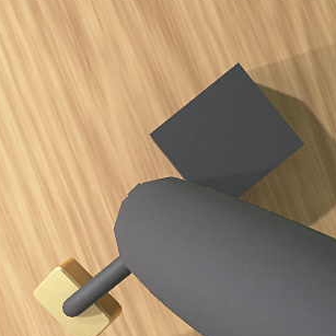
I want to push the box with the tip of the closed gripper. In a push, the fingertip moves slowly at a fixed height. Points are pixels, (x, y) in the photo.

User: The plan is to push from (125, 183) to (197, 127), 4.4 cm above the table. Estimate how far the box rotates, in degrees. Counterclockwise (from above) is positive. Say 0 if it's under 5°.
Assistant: -20
